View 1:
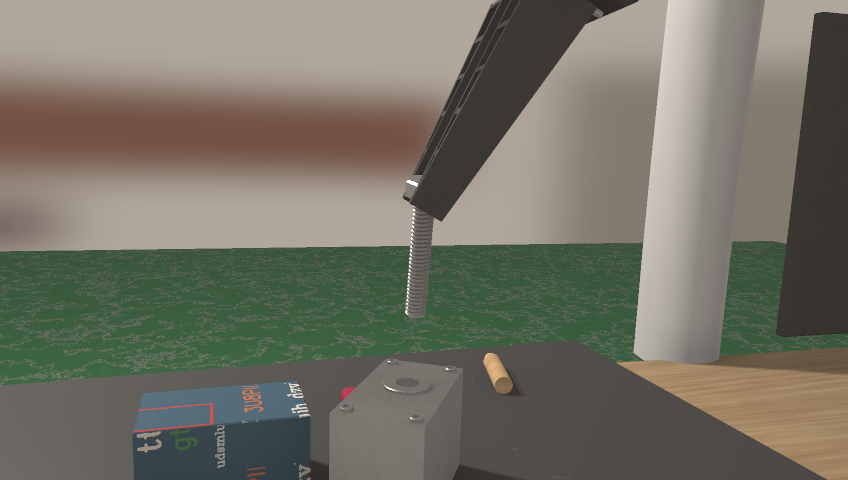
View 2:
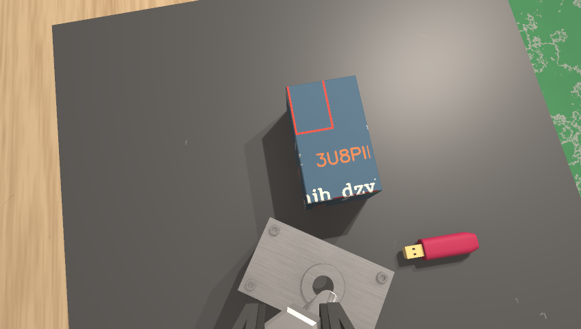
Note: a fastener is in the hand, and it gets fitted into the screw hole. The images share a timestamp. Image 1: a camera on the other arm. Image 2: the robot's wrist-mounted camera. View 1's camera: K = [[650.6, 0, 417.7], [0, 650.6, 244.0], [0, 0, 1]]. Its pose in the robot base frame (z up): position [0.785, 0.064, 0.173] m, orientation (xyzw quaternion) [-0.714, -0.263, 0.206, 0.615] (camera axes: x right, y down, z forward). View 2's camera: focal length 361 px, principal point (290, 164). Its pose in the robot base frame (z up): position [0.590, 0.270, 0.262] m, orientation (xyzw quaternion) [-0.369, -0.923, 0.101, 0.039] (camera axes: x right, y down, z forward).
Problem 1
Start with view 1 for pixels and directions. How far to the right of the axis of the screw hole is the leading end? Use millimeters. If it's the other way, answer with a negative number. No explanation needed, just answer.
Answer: 2.6
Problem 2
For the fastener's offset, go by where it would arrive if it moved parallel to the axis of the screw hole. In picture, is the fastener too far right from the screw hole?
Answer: Yes
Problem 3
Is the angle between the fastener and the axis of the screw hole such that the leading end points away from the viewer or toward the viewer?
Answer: away
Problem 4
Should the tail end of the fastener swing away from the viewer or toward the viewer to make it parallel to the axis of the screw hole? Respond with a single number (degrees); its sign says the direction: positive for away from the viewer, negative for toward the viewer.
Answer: 14
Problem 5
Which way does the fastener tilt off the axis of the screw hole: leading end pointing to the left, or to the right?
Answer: left
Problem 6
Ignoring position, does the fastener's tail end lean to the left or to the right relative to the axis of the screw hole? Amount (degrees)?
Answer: 3 degrees right
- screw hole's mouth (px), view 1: (407, 382)
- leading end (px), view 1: (415, 313)
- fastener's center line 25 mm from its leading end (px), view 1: (419, 266)
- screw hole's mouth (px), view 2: (323, 286)
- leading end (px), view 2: (327, 301)
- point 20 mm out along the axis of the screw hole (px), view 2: (326, 291)
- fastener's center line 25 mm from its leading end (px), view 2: (317, 312)
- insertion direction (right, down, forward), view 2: [0.00, 0.22, 0.98]
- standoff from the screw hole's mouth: 35.0 mm
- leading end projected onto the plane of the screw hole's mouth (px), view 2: (321, 291)
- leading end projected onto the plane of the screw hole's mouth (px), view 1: (413, 383)
